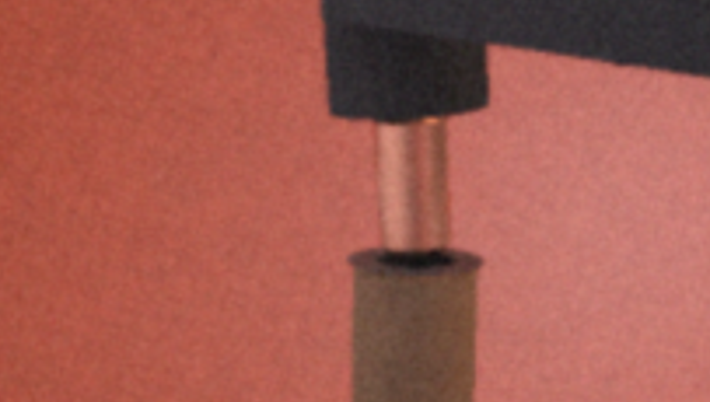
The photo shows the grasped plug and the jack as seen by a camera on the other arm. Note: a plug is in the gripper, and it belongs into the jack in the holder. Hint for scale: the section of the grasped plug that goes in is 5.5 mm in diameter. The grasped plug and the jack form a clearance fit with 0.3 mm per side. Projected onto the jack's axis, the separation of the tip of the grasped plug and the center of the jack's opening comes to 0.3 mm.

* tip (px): (416, 252)
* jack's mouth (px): (415, 260)
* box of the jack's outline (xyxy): [375, 252, 455, 269]
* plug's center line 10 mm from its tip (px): (409, 121)
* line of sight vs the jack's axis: 77.8°
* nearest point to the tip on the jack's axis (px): (415, 256)
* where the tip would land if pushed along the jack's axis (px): (416, 256)
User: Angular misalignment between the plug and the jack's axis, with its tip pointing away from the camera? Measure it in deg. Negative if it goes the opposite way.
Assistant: 1.5
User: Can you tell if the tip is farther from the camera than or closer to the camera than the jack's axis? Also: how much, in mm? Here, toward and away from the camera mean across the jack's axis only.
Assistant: 1.5 mm farther
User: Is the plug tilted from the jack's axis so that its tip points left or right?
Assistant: right
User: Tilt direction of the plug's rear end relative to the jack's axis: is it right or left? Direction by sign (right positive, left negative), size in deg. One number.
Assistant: -4.1
